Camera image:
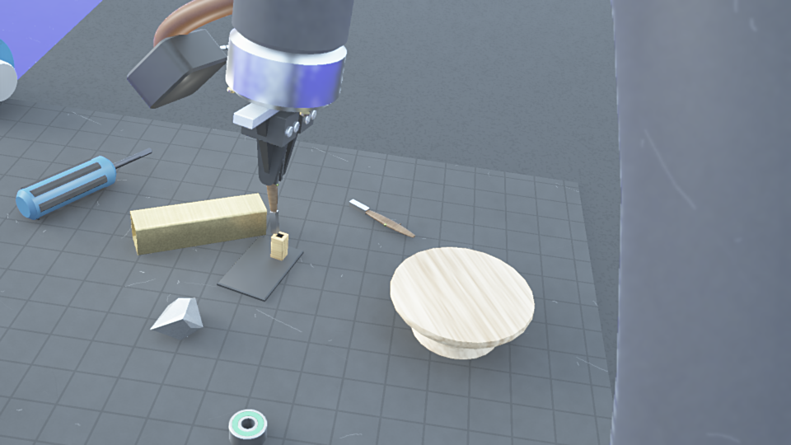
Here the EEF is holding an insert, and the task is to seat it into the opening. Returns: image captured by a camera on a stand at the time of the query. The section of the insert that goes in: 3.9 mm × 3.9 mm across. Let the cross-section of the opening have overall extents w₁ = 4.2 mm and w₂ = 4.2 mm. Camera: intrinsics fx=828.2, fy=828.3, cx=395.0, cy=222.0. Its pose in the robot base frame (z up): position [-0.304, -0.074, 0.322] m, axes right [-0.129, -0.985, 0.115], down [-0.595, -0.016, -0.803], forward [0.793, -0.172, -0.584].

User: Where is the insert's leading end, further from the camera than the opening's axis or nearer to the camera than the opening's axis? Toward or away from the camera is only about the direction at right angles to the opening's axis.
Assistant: further
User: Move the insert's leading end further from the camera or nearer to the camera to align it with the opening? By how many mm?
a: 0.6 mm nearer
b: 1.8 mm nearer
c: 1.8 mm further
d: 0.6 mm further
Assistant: b
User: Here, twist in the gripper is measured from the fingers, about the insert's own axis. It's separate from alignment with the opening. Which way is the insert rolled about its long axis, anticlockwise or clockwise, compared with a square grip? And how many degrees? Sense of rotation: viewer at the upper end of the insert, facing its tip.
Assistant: Hard to tell from this view: probably between 29.0 degrees clockwise and 30.0 degrees anticlockwise. I'd look again from closer, or from another side.
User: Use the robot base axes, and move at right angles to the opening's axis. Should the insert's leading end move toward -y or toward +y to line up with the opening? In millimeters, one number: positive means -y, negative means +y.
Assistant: 2.7
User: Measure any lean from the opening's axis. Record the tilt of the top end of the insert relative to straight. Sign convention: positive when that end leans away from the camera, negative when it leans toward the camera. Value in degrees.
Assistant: 10.5°
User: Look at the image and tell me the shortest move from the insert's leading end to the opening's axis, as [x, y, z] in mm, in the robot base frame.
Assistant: [-1.9, -2.7, 0.0]
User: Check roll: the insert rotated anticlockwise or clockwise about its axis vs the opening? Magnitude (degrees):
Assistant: Hard to tell from this view: probably between 32.0 degrees clockwise and 28.0 degrees anticlockwise. A closer look or another angle would help.
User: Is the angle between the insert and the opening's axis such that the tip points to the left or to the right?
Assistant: right
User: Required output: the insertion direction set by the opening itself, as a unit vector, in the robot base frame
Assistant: [0.00, 0.00, -1.00]
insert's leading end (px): (275, 232)
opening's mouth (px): (279, 235)
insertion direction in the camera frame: [-0.11, 0.80, 0.58]
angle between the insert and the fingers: 11.2 degrees
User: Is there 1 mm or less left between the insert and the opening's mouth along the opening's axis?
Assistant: yes
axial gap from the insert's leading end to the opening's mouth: 0.6 mm
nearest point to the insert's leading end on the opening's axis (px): (280, 234)
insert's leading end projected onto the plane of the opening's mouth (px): (275, 233)
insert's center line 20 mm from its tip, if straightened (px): (276, 205)
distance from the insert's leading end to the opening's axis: 3.4 mm
